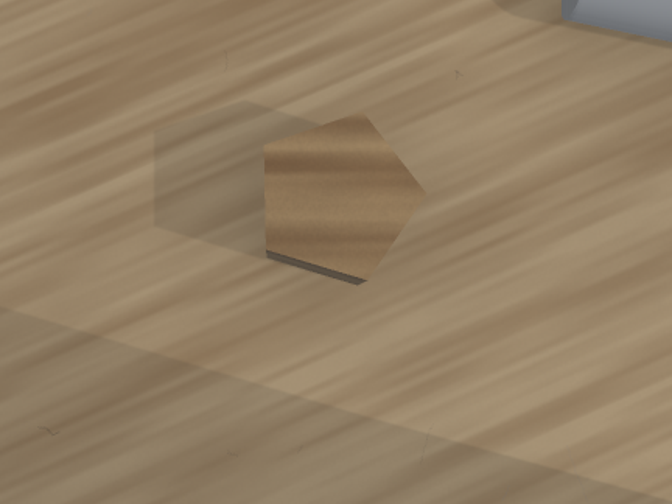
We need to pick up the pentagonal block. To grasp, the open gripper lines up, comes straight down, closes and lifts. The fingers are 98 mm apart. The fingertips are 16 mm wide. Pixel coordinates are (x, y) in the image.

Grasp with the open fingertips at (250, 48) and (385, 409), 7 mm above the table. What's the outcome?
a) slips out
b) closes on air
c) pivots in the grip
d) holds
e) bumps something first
d
